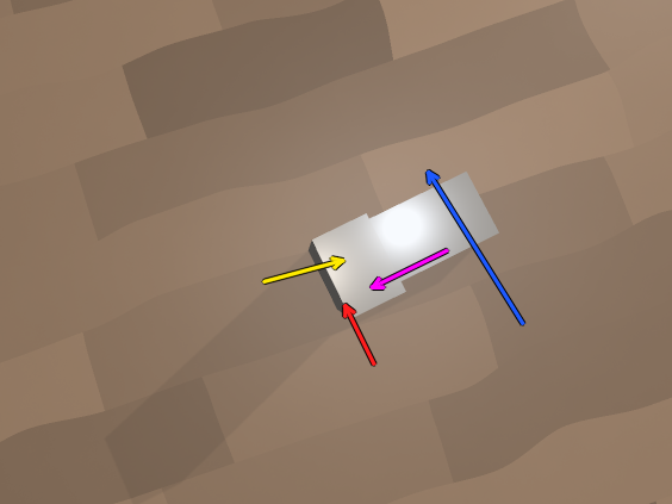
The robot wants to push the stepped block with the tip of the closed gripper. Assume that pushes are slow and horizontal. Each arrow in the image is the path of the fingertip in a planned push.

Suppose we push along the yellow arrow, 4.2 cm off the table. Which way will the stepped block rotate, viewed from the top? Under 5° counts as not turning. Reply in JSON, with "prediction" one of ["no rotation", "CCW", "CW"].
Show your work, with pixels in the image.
The push goes from (264, 281) to (342, 260).
In the image, it goes mostly right.
The center of mass is at (381, 251). Projected to the push's height, it's at (392, 247).
The push's line passes through the center of mass.
Pushing right, through the center of mass, slides it with almost no turn.
Answer: {"prediction": "no rotation"}
